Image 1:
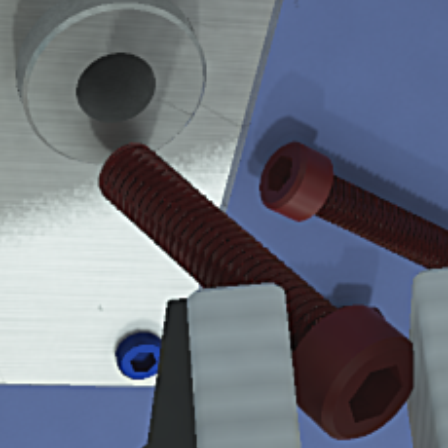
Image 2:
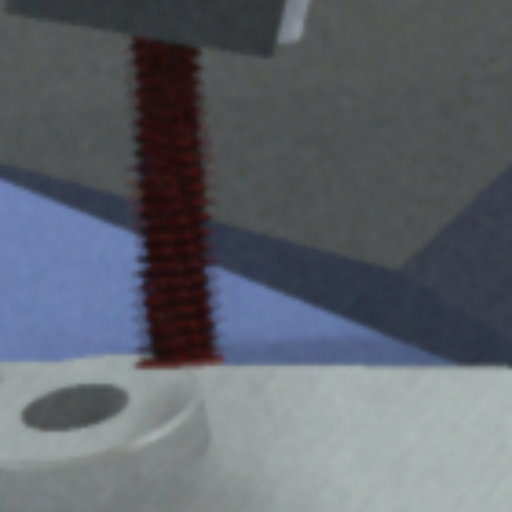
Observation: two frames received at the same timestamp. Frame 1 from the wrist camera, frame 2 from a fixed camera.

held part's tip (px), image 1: (125, 170)
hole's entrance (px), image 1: (116, 88)
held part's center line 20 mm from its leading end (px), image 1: (263, 294)
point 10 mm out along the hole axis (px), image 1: (141, 151)
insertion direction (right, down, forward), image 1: [-0.20, -0.55, 0.81]
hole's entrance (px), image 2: (75, 407)
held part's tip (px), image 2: (179, 366)
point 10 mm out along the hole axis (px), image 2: (49, 265)
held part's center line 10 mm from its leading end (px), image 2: (172, 210)
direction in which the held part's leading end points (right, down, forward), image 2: [0.06, 1.00, -0.06]
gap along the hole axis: 2.2 mm
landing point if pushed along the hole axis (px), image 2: (185, 396)
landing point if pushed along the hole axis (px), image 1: (120, 157)
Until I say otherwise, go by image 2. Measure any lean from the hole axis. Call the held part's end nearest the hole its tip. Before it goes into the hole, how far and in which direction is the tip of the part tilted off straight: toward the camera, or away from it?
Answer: 20° toward the camera
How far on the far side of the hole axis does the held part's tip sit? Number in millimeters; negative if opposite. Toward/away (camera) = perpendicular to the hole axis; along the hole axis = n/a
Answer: -1.8
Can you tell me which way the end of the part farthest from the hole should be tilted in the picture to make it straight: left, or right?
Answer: Left
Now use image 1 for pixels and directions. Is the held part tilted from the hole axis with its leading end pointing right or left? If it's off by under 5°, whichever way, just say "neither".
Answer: left
